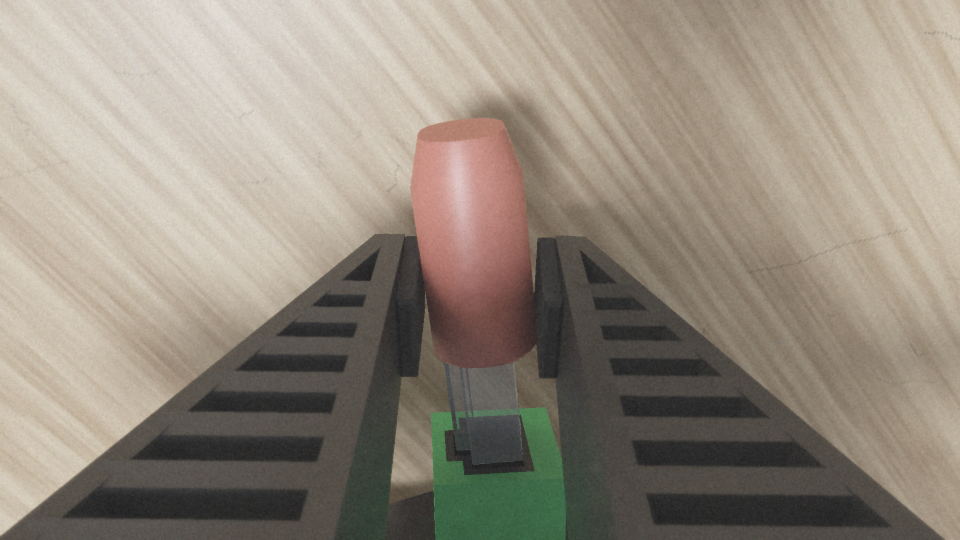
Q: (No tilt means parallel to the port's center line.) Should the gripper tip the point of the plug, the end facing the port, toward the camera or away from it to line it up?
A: Toward the camera
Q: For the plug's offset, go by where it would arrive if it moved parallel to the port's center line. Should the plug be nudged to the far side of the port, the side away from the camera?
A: Yes
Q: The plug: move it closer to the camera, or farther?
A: Farther
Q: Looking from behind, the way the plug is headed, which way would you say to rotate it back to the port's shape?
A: Counterclockwise.
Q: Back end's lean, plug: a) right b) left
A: b
